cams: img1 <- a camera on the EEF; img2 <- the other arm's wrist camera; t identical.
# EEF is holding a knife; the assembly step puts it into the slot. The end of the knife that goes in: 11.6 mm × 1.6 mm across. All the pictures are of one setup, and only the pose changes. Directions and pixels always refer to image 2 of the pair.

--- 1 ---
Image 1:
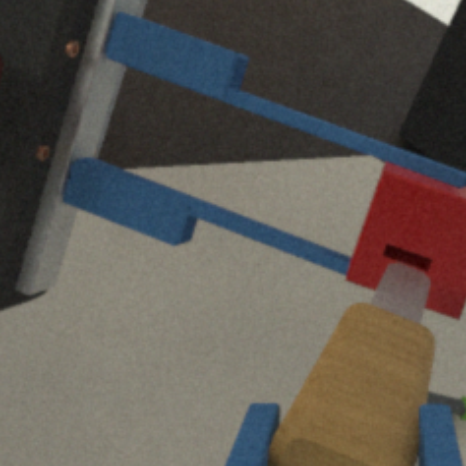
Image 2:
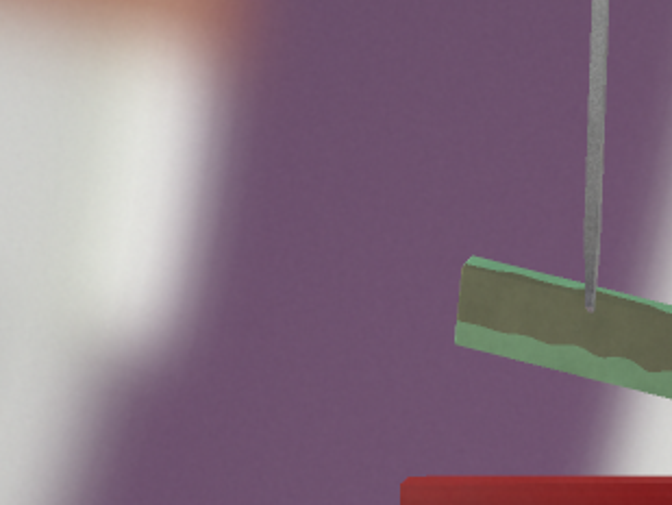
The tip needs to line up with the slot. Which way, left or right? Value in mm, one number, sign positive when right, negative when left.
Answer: 0.9

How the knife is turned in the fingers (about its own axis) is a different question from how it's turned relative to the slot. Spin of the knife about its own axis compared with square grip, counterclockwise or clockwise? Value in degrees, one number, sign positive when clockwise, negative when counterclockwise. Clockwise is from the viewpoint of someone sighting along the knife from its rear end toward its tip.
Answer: 20.8

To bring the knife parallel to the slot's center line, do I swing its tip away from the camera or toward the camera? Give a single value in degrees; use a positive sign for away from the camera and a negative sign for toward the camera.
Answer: -4.4

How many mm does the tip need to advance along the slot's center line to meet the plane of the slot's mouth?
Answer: 20.1 mm

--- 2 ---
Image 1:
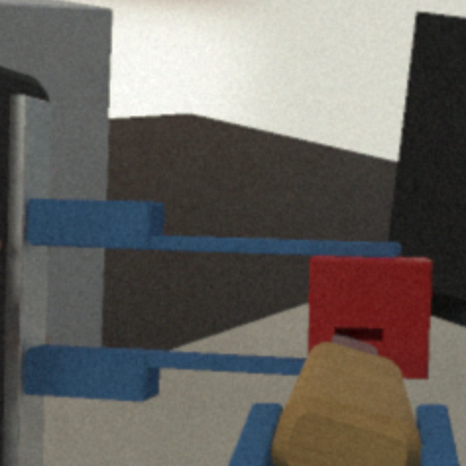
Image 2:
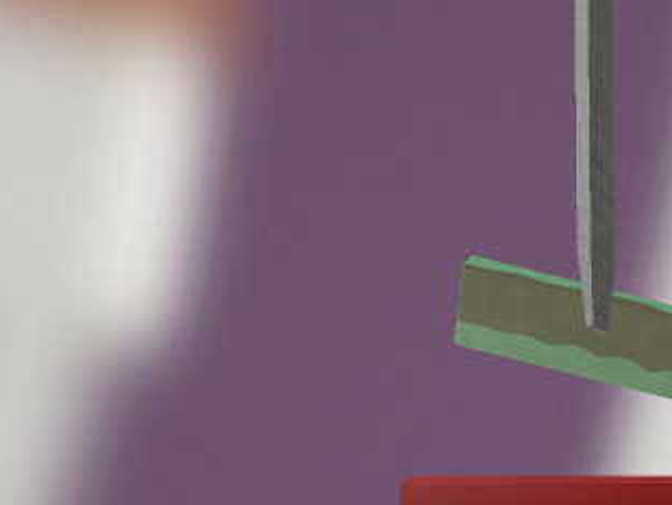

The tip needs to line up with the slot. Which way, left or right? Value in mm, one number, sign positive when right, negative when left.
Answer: 0.0

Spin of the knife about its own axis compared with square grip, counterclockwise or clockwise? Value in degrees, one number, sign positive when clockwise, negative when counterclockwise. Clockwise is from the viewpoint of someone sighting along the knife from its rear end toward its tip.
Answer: 16.3

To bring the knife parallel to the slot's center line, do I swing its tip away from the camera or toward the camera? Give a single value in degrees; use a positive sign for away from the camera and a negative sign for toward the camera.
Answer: 0.8

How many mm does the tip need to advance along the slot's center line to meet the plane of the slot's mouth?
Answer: 17.5 mm

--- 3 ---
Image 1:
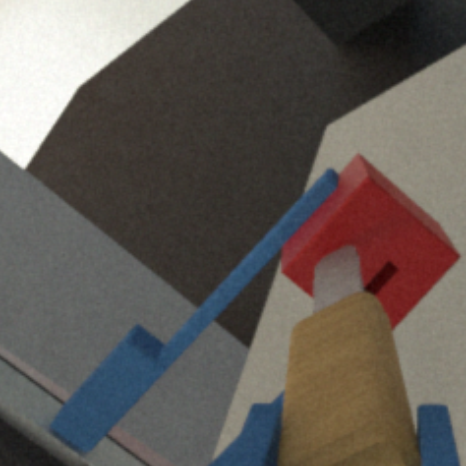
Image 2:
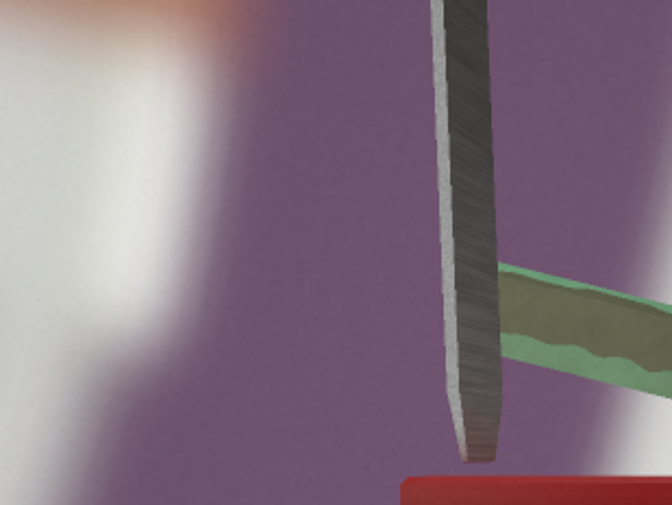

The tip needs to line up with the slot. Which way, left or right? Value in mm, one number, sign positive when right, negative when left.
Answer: 14.3

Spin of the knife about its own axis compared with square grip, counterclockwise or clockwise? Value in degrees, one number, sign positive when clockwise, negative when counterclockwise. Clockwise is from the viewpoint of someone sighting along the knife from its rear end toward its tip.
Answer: -27.9

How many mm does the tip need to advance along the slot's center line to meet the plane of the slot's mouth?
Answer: 1.7 mm

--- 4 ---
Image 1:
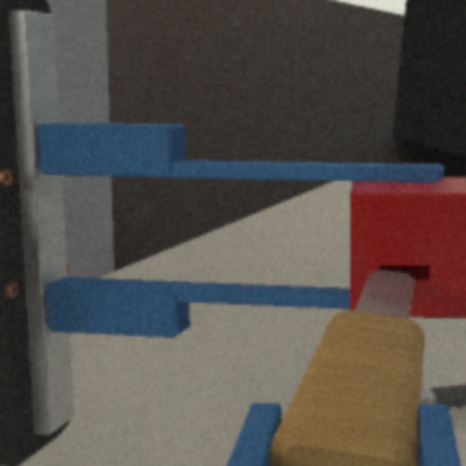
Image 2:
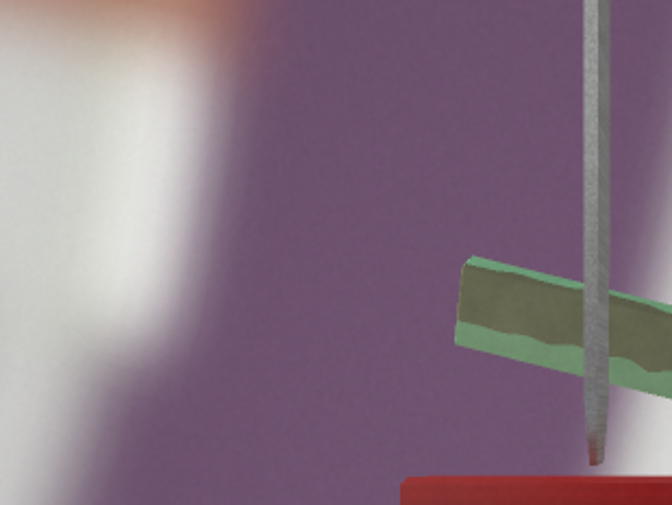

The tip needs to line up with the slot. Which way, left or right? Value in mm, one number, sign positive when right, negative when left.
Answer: 0.1

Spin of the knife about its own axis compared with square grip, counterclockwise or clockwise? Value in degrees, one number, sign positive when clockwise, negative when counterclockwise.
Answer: 7.2

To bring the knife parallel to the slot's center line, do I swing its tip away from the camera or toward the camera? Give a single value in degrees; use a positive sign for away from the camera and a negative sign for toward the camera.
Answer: -3.9

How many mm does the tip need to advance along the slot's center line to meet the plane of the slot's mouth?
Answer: 1.4 mm

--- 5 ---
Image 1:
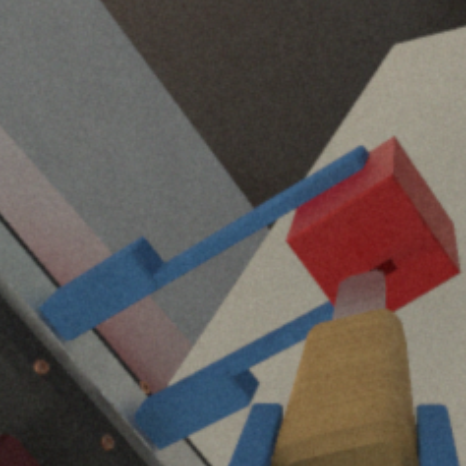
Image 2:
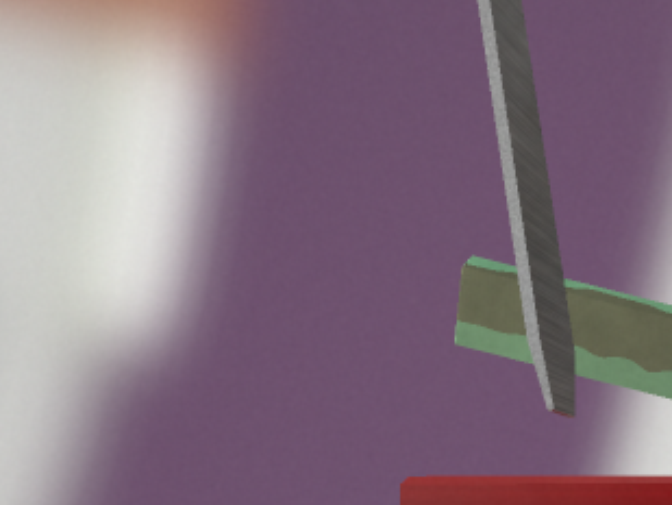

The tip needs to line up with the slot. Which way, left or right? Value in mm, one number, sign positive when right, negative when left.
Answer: 4.3

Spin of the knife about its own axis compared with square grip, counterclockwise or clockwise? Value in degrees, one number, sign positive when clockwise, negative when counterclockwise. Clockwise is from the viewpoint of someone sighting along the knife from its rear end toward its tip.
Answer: -14.2

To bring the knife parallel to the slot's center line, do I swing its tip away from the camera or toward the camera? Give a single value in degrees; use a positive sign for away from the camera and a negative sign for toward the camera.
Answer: 7.6

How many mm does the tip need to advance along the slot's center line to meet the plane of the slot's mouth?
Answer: 7.5 mm
